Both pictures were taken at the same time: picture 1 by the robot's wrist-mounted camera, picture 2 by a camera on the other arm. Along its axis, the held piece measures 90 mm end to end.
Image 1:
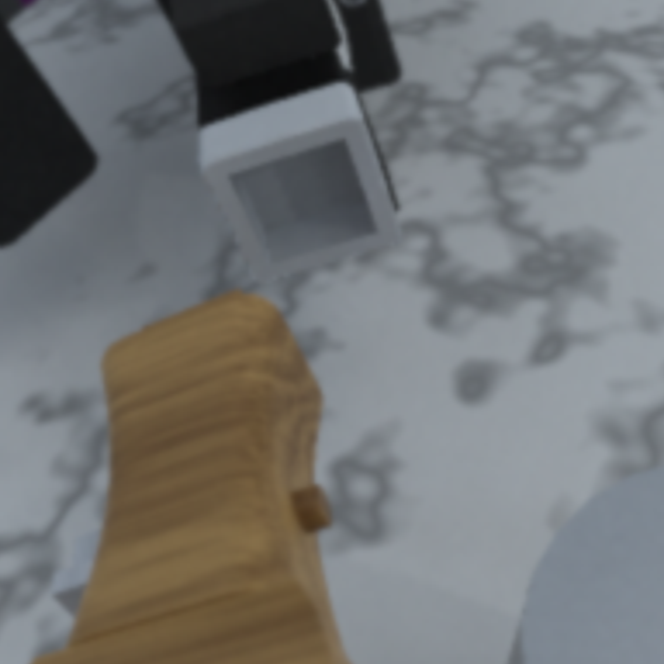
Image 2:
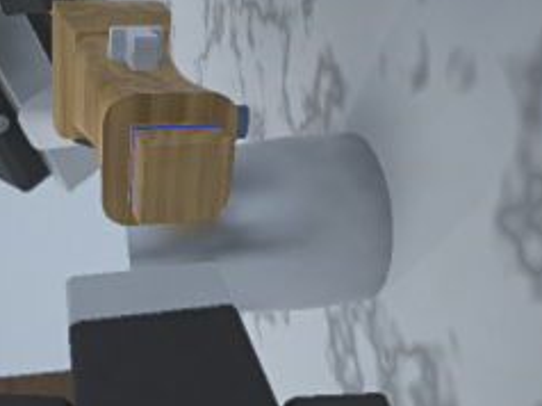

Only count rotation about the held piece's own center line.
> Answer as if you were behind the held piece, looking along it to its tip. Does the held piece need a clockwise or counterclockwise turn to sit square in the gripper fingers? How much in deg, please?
26° clockwise
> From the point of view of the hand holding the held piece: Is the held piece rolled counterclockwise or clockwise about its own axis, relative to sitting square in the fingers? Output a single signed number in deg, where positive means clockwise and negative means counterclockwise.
-26
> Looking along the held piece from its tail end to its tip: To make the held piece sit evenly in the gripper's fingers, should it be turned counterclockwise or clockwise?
Clockwise
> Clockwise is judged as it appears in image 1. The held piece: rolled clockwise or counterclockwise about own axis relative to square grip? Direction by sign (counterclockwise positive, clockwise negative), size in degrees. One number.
26
